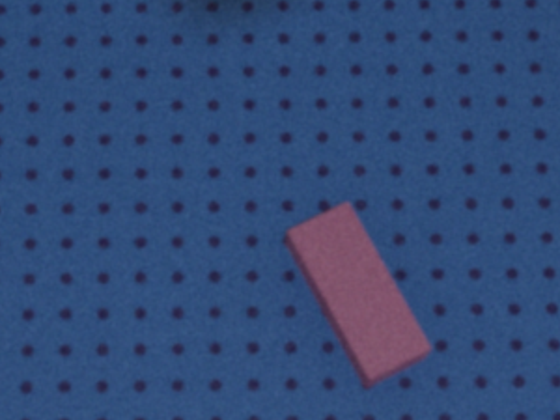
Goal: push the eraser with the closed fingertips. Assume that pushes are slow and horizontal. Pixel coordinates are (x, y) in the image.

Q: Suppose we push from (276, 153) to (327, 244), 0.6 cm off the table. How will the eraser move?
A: It slides along with almost no turn.
